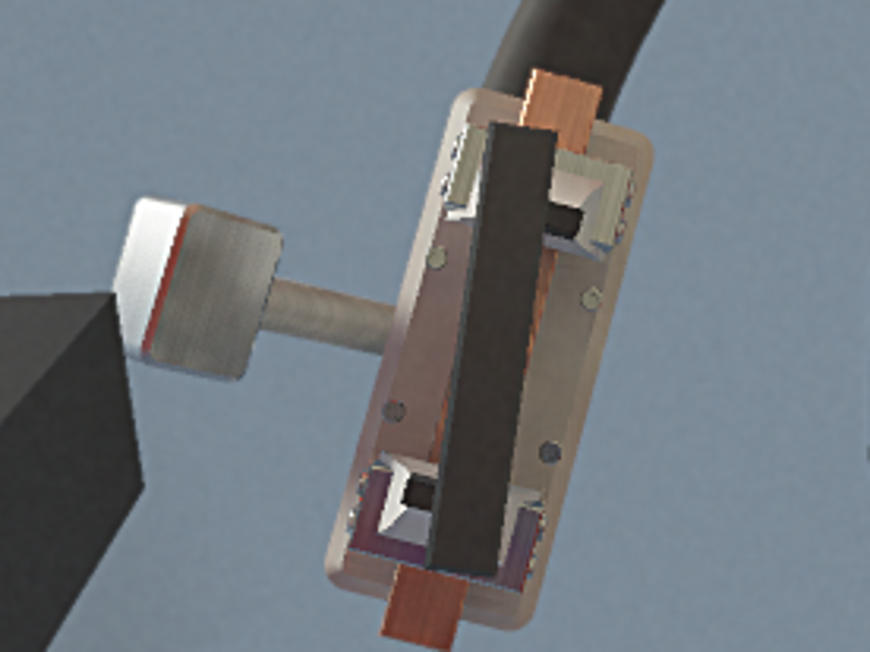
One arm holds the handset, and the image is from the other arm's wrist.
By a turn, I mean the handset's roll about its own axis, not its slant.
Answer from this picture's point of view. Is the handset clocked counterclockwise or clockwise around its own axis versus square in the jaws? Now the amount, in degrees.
counterclockwise, 7 deg

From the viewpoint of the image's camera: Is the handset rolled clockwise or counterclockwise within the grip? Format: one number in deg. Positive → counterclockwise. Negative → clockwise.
7

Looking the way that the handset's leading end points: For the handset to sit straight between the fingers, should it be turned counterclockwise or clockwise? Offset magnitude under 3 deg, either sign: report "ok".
counterclockwise
